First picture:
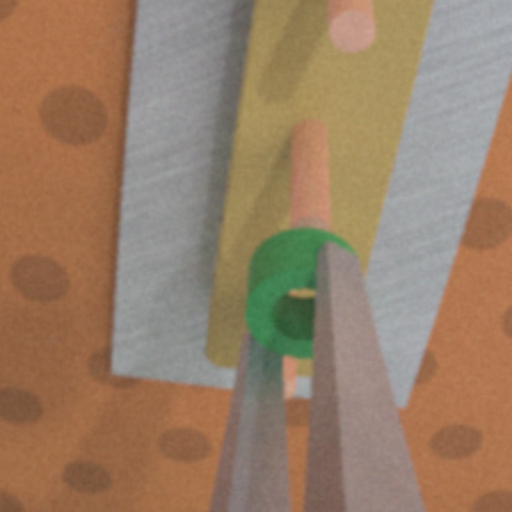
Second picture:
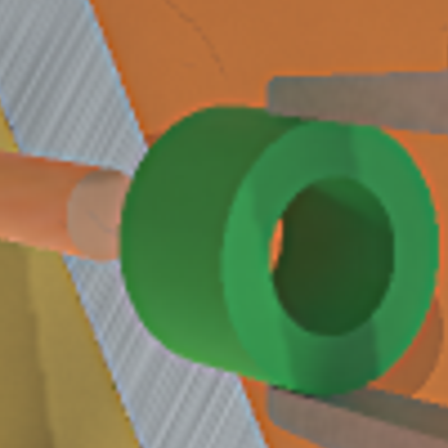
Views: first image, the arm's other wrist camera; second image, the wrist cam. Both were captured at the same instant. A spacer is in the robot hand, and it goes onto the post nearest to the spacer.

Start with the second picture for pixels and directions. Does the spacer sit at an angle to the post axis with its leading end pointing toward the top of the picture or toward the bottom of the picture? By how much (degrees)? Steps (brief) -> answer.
Leading end at [222, 234]
10 mm back along its center line: [322, 254]
If it were straight, that would be at [321, 253]
The difference has a component of 0.2 px toward the bottom of the picture
At about 14.72 px/mm, that's 0.2 / 14.72 = 0.0 mm
Its tail end leans asin(0.0 / 10) = 0° that way
Answer: 0°
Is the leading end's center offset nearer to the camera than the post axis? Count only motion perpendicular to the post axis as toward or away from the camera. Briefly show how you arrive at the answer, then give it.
The second picture: leading end at [222, 234], post at [105, 214]
The first picture: leading end at [304, 271], post at [310, 232]
Let g be the gap along the axis, d the offset away from the second picture's camera, and s the offset downward in the second picture
s ≈ -0.2 mm
In the second picture it looks 8.3 mm out along the axis: 0.61 g + 0.79 d = 8.3
In the first picture it looks 6.5 mm out along the axis: 0.6 g - 0.59 d - 0.54 s = 6.5
Solving: g = 11.9 mm, d = 1.3 mm
Answer: no
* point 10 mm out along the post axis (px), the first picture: [311, 268]
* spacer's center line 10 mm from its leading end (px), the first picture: [304, 311]
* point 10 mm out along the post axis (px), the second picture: [190, 231]
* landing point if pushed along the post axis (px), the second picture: [119, 214]
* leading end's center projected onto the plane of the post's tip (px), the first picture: [304, 229]
